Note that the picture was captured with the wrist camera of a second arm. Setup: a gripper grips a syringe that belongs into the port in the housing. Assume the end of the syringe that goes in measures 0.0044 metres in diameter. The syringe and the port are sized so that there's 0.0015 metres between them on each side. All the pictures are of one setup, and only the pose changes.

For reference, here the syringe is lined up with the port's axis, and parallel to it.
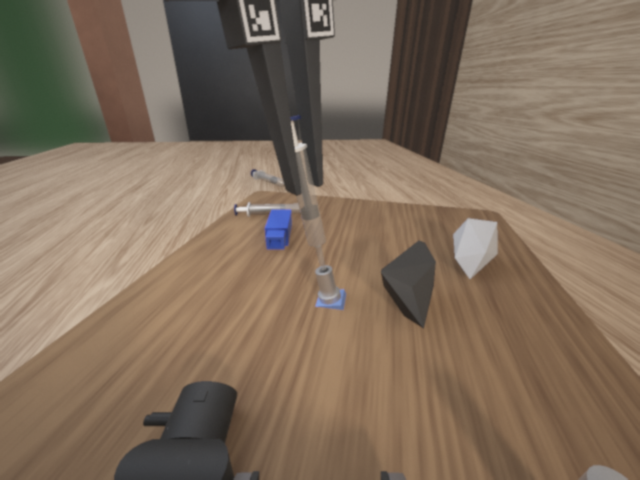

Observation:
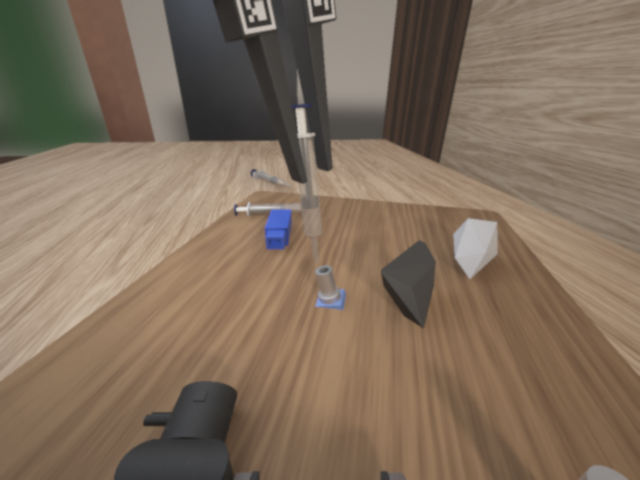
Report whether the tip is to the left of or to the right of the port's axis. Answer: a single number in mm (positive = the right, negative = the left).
-3
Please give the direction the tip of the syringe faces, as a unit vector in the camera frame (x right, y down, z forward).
[0.09, 0.93, 0.36]

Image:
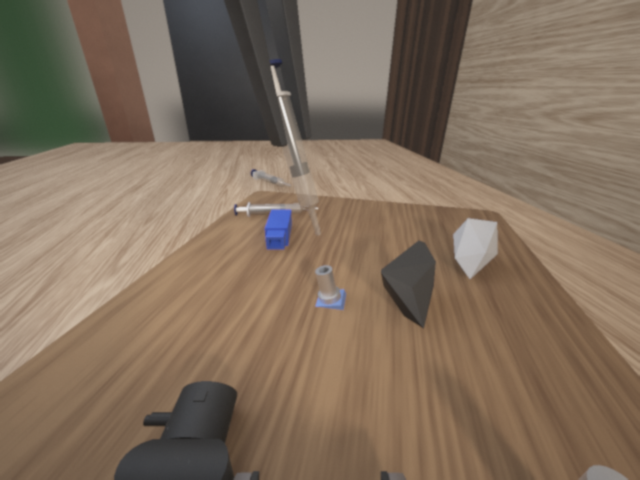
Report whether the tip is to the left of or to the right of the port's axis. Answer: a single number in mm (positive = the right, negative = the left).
2
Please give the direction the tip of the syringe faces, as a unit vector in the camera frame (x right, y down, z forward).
[0.26, 0.90, 0.35]

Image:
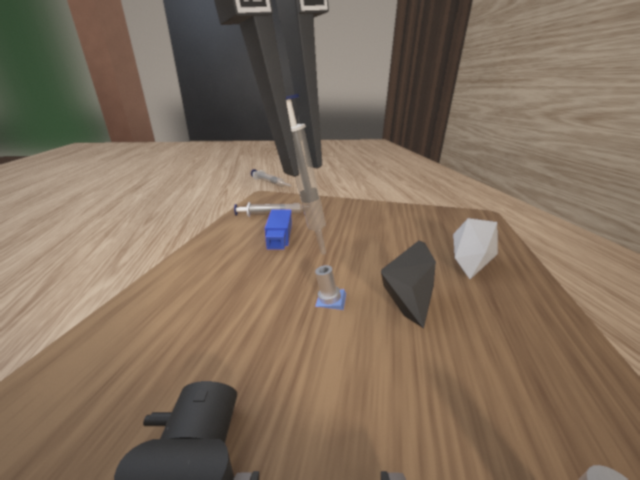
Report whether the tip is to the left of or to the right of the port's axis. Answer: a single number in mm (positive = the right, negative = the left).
3
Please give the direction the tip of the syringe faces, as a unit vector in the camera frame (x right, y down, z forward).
[0.22, 0.88, 0.43]

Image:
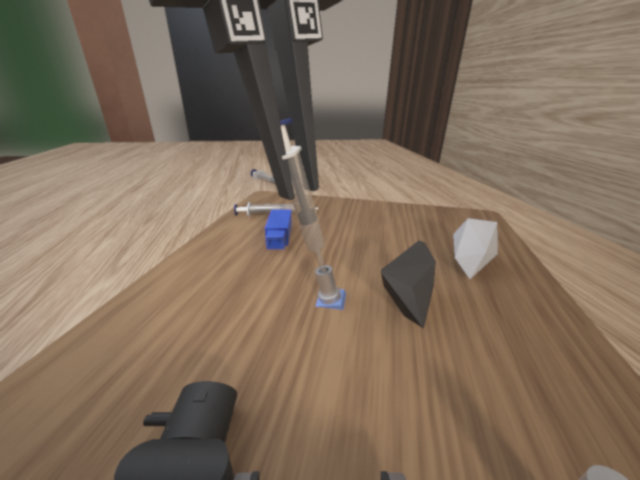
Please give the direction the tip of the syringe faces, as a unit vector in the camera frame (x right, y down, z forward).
[0.25, 0.86, 0.45]

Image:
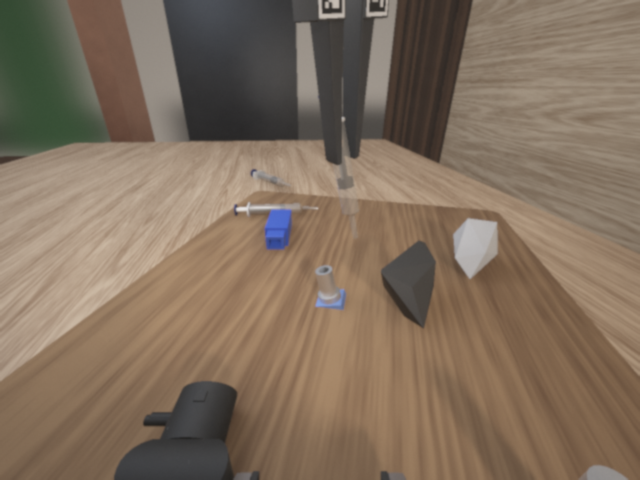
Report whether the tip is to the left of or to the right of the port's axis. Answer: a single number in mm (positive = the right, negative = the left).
26
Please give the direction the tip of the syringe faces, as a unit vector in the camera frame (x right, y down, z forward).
[0.21, 0.89, 0.41]

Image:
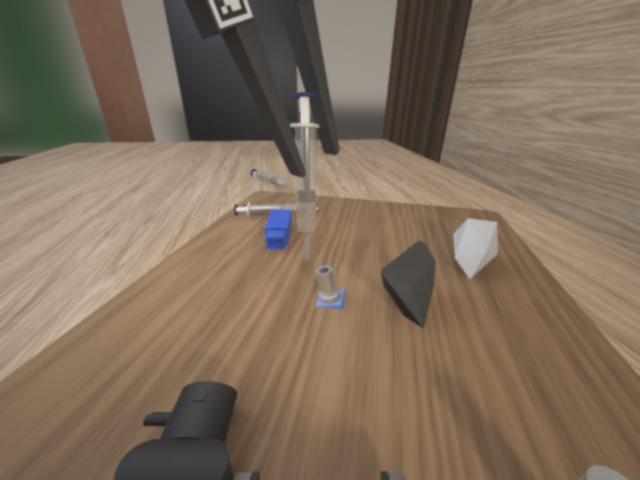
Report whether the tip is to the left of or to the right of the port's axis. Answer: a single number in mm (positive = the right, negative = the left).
-9
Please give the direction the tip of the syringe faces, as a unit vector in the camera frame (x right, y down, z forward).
[0.00, 0.95, 0.32]

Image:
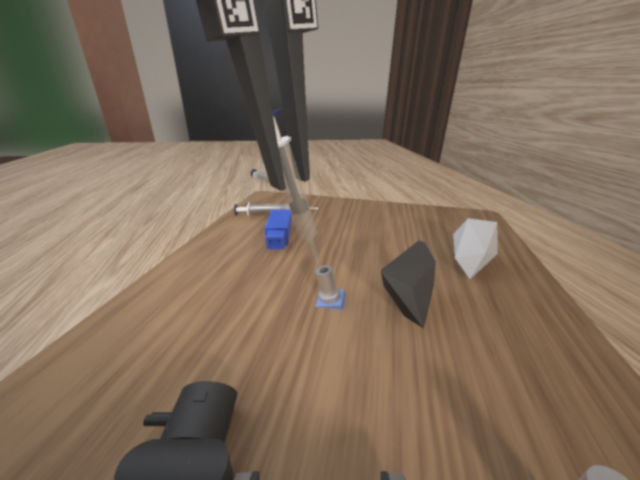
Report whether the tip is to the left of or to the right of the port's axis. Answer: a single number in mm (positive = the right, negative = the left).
-3
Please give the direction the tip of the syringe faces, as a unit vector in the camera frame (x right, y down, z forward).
[0.26, 0.85, 0.46]
